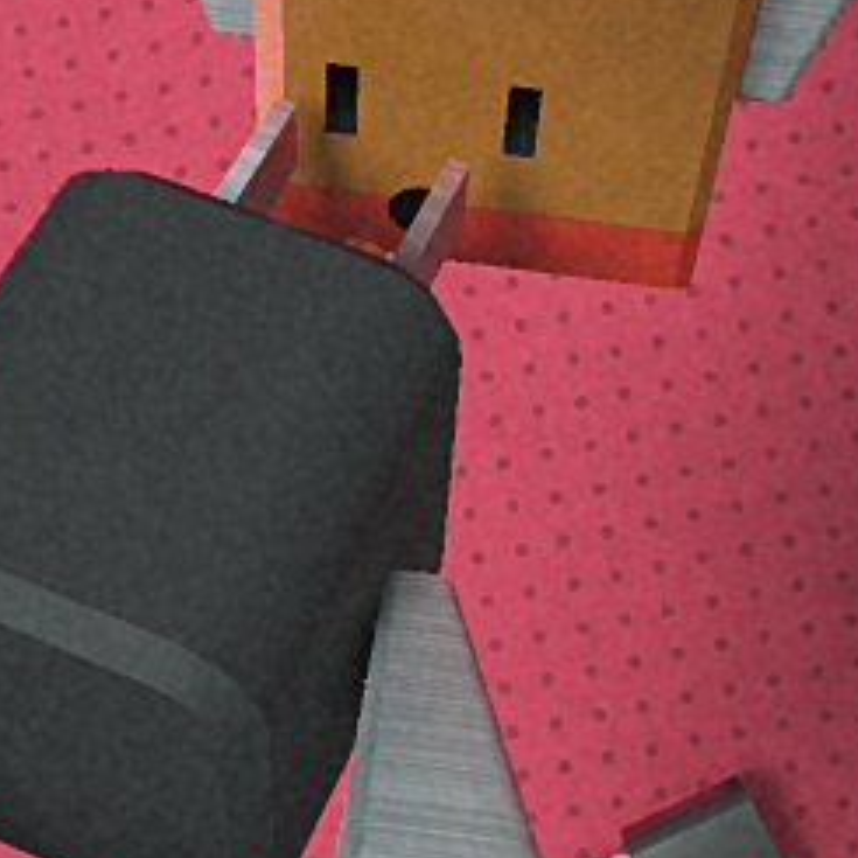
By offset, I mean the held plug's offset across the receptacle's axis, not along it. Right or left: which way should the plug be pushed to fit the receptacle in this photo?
It should be pushed to the right.
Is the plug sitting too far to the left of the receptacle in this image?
Yes
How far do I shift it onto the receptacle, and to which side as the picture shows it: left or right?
3 mm to the right
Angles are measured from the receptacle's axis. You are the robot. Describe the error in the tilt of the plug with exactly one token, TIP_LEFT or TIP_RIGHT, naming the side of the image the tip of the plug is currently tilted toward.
TIP_RIGHT
